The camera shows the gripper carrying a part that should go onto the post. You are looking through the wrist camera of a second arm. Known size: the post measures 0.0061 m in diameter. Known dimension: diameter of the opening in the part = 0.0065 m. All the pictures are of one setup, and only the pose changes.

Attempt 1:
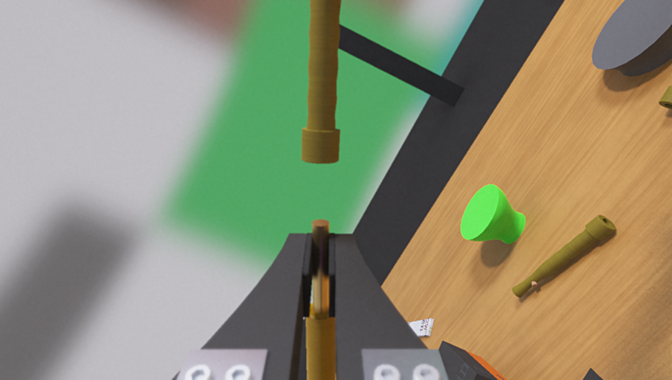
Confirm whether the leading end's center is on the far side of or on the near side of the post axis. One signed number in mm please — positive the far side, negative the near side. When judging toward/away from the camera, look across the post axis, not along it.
4.4
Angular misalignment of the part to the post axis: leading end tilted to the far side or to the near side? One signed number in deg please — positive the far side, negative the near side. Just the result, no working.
-3
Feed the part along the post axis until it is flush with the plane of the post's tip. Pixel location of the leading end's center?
(320, 217)
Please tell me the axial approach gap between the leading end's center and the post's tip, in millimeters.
21.4 mm

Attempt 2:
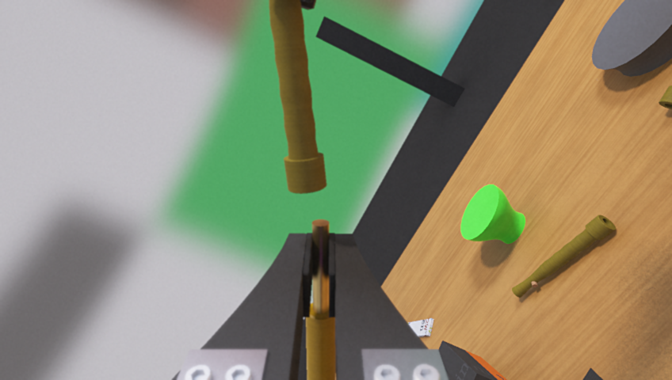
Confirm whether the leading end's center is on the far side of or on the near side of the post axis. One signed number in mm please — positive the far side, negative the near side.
-2.9
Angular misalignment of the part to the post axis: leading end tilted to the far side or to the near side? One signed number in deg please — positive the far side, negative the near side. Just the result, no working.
-1
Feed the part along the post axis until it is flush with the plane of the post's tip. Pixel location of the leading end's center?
(308, 226)
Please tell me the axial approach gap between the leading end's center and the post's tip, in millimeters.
13.9 mm

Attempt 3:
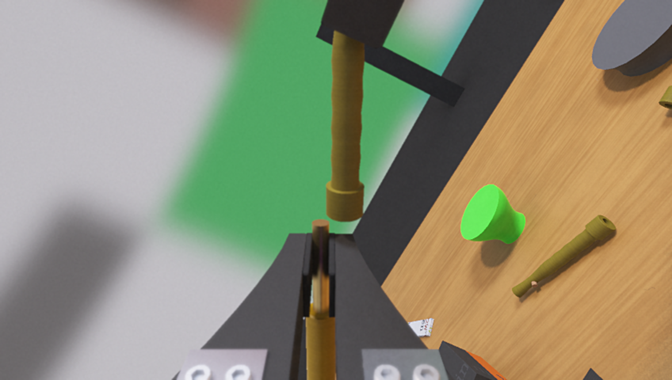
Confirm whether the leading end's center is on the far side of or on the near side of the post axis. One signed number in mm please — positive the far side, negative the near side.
0.0
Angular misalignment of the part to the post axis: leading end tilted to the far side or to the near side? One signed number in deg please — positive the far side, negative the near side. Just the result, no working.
6
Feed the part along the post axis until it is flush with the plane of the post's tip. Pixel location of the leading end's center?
(344, 222)
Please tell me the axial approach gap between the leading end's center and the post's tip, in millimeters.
3.5 mm

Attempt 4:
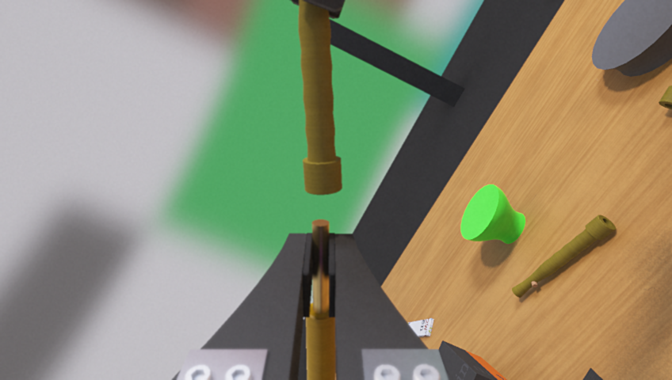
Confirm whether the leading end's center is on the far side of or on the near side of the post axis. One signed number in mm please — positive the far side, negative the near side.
1.6
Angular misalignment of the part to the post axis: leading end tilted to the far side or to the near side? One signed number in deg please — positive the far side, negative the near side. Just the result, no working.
0
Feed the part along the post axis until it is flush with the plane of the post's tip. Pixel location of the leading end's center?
(323, 220)
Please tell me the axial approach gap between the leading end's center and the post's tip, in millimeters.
11.8 mm

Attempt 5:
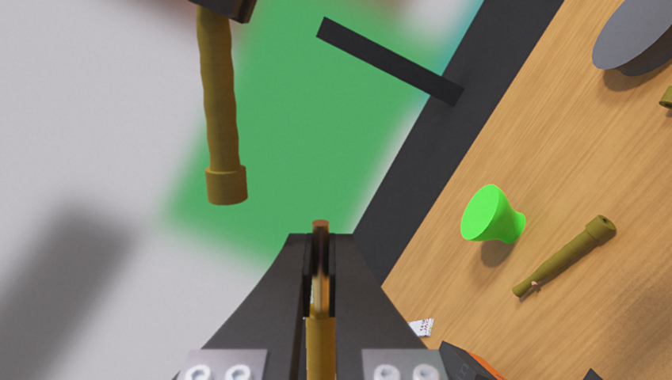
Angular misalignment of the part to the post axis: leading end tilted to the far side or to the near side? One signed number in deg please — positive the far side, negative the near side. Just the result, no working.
-1
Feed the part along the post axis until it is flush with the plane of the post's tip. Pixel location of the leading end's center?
(230, 226)
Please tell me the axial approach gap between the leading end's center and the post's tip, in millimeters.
9.8 mm

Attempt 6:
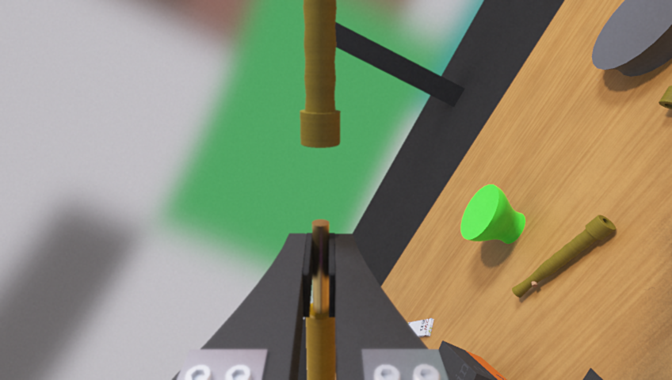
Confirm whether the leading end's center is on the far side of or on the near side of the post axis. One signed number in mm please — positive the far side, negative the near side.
0.0
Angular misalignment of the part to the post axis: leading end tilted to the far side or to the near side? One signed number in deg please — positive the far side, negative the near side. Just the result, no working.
0
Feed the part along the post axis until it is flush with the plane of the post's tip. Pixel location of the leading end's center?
(320, 222)
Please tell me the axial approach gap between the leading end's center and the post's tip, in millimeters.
28.0 mm

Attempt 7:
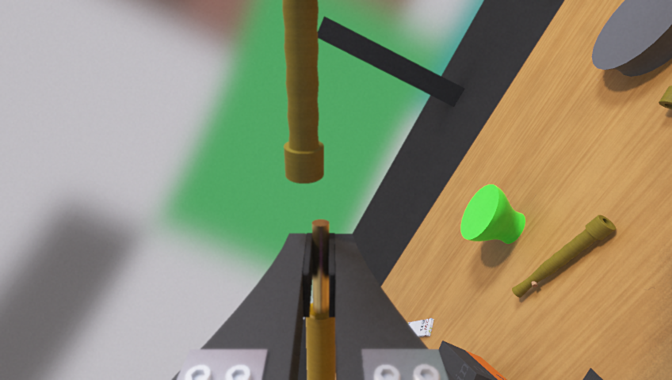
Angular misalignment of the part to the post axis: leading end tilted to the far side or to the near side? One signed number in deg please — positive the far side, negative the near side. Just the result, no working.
10
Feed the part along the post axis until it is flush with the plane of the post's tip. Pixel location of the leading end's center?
(305, 222)
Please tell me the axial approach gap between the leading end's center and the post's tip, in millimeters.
17.3 mm

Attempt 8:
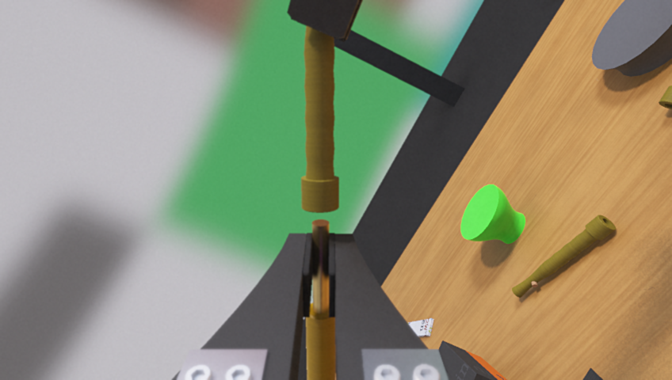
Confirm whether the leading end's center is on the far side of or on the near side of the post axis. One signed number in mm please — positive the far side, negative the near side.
0.0
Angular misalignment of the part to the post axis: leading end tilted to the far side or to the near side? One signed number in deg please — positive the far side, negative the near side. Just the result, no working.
-6
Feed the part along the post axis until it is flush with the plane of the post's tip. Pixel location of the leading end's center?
(320, 222)
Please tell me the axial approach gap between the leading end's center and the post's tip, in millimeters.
5.6 mm
